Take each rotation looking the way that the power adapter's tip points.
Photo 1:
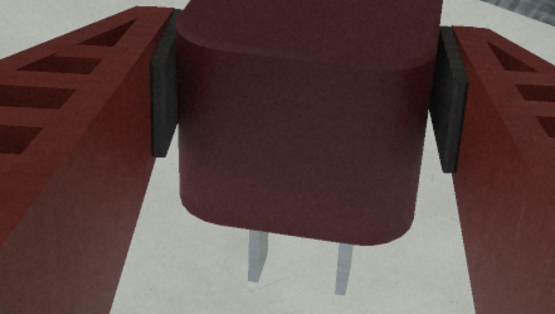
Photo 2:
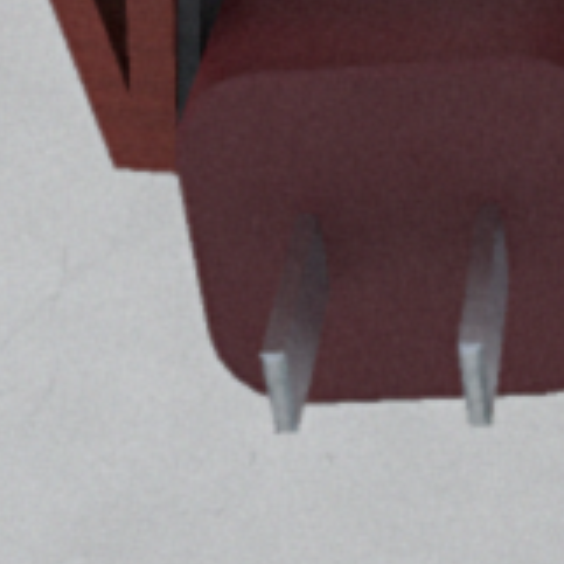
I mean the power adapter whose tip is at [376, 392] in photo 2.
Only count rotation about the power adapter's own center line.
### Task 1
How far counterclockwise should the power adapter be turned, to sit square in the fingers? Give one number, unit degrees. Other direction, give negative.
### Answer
8

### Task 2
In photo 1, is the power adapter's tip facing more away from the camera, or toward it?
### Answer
away

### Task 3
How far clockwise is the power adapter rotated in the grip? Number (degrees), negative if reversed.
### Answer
8
